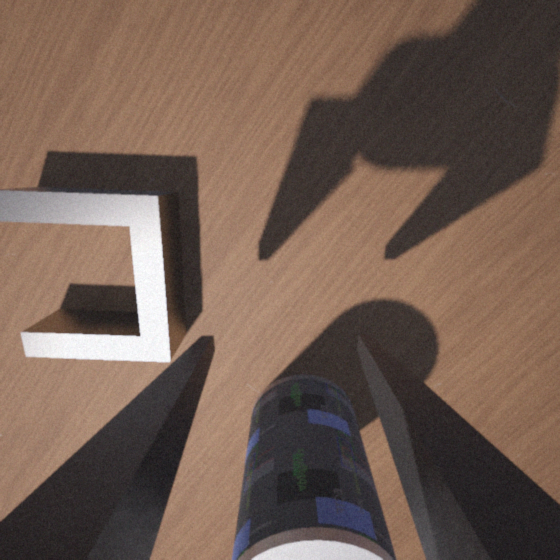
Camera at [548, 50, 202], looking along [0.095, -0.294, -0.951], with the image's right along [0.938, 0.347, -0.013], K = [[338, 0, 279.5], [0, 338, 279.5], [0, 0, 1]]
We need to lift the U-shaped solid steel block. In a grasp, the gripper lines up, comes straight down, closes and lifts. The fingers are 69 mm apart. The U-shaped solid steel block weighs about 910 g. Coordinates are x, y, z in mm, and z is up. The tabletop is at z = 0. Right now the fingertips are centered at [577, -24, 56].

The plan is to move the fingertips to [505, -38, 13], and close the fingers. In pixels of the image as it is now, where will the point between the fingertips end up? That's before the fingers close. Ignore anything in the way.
[165, 289]

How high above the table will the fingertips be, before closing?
13 mm

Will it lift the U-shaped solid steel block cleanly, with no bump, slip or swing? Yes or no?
Yes

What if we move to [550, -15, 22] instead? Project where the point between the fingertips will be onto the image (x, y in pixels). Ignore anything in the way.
[246, 284]
